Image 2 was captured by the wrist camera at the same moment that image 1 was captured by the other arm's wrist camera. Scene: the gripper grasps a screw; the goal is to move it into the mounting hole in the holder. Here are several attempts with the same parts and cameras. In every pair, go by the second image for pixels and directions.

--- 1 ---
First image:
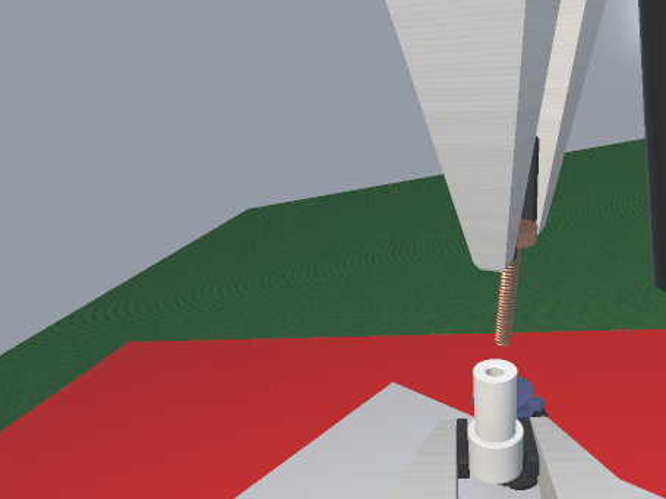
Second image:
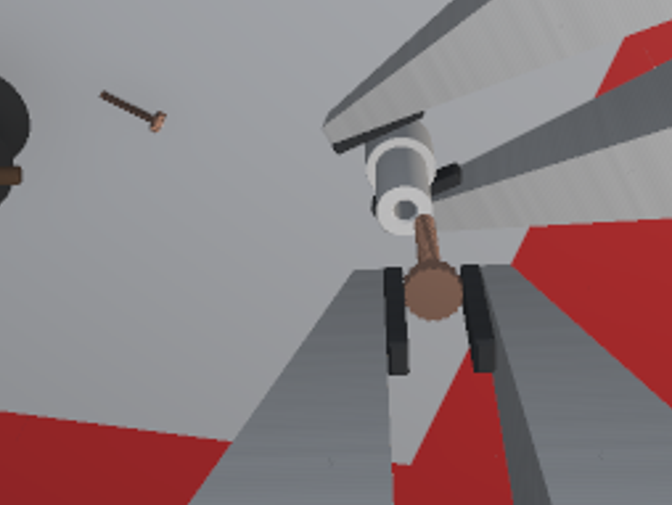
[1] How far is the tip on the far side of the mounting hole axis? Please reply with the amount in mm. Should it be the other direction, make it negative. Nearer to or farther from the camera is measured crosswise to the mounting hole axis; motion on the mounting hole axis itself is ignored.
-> -2.2
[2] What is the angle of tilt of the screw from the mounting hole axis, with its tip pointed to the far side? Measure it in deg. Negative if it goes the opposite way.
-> 5.2
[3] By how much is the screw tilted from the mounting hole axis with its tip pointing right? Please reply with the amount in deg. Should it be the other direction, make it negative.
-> 0.2

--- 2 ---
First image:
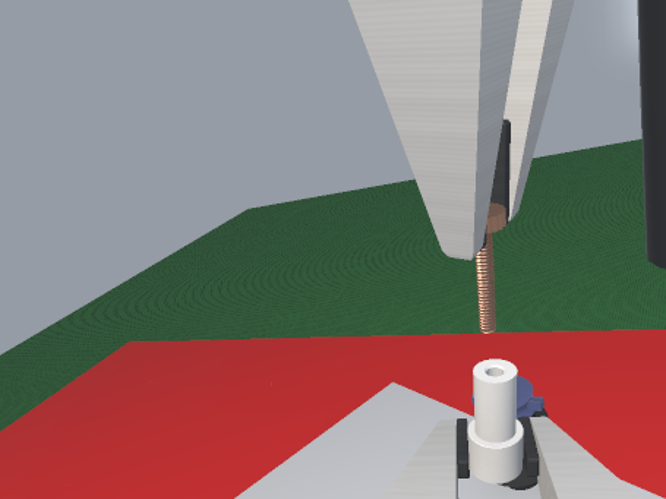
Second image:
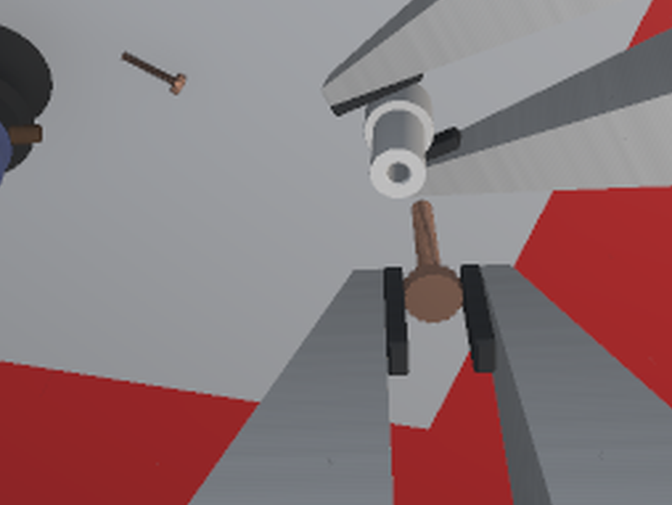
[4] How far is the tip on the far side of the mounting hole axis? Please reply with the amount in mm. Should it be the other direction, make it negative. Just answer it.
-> -0.2
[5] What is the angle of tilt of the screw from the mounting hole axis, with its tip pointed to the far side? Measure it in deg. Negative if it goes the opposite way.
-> -0.4
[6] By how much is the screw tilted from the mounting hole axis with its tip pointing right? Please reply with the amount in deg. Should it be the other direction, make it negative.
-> -2.9

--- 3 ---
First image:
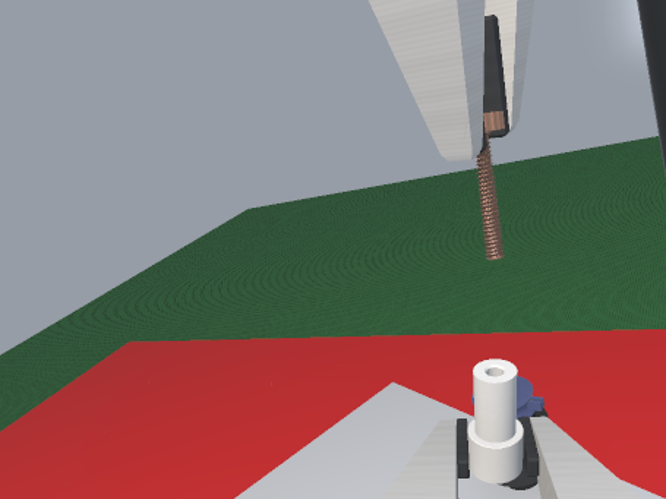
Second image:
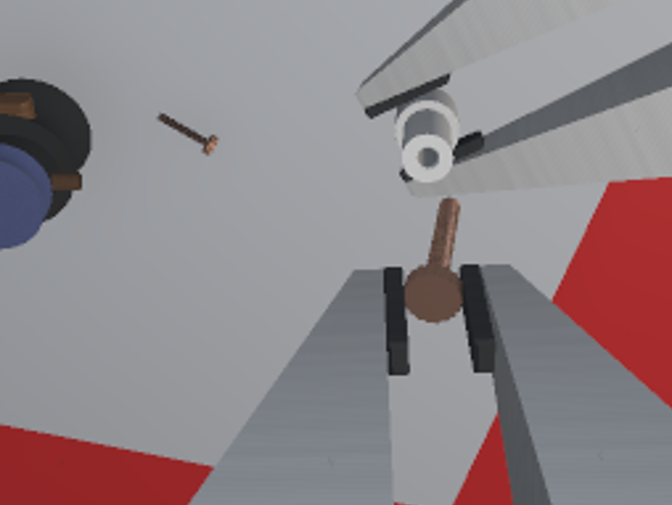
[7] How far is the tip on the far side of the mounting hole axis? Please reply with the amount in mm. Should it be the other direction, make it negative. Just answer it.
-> -1.4
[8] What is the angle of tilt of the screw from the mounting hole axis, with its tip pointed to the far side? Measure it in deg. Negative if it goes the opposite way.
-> -9.4
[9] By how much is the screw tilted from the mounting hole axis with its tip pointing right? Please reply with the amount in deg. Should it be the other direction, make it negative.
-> 7.4

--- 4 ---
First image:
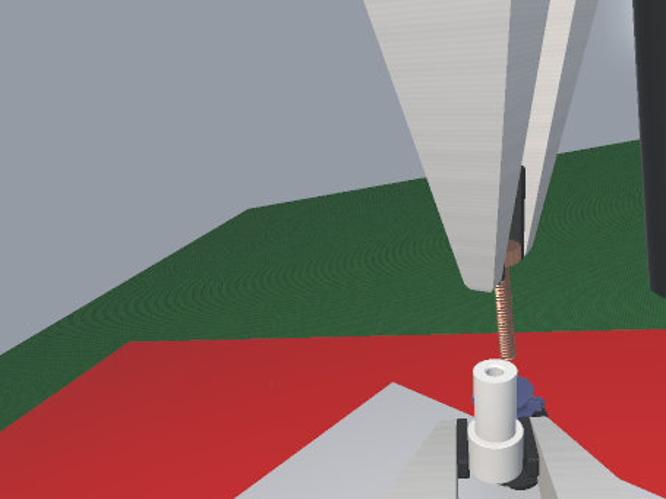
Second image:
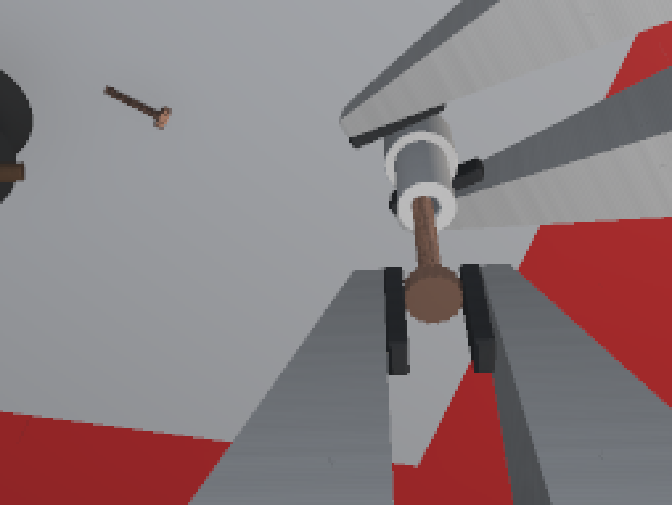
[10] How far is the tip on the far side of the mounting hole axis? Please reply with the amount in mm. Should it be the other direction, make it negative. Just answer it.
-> -2.3
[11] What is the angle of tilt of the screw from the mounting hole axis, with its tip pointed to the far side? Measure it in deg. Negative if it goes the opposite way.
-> -4.6

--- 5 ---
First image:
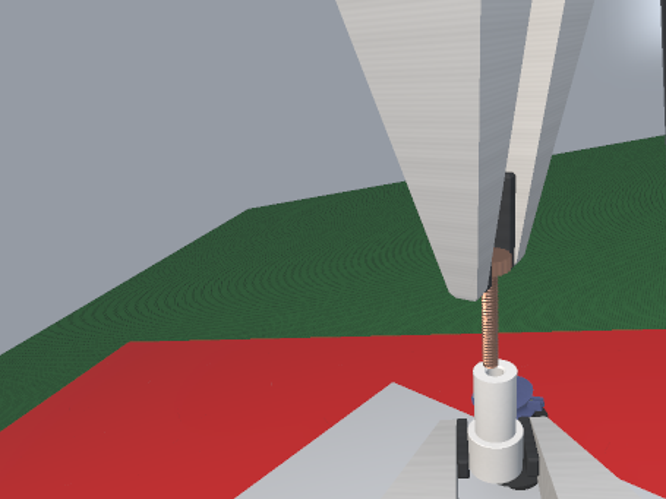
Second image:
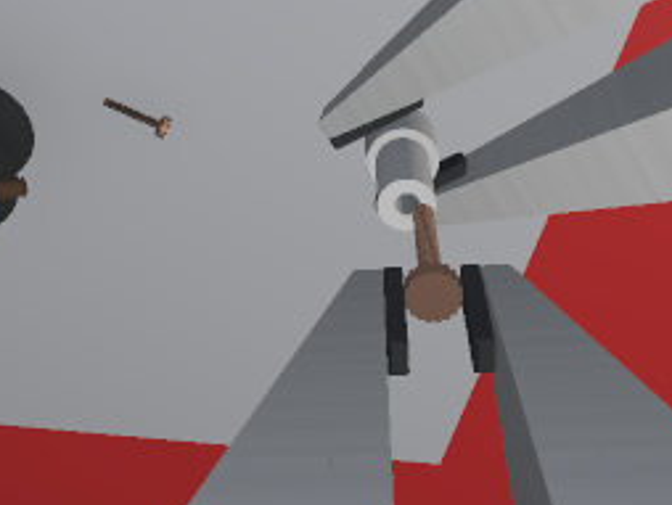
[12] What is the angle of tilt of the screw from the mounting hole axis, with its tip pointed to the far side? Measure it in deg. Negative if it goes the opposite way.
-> 0.0
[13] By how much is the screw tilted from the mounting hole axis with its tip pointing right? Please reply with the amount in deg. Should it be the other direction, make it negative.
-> 0.0

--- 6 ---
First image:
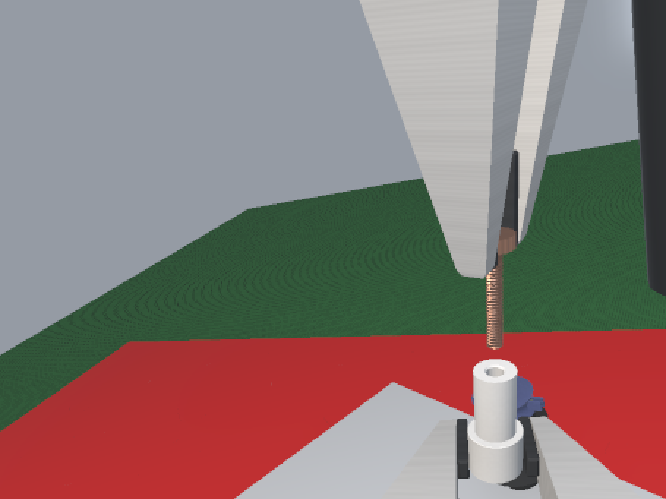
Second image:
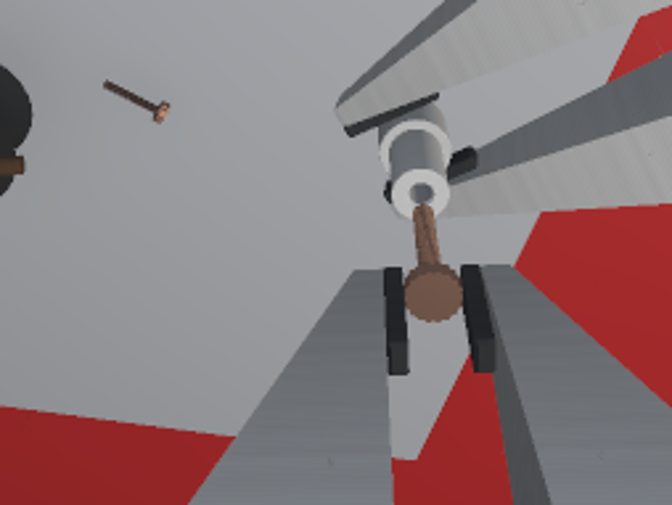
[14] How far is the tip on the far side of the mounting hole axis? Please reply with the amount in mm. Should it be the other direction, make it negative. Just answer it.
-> 0.0
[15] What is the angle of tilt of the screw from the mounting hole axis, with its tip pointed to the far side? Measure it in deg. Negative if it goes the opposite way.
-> 0.0
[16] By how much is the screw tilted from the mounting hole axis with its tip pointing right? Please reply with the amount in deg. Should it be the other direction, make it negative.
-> 0.0
